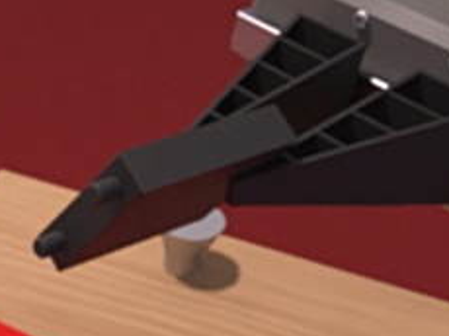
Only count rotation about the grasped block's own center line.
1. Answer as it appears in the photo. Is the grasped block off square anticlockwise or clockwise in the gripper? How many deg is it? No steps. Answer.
Clockwise, 30 deg
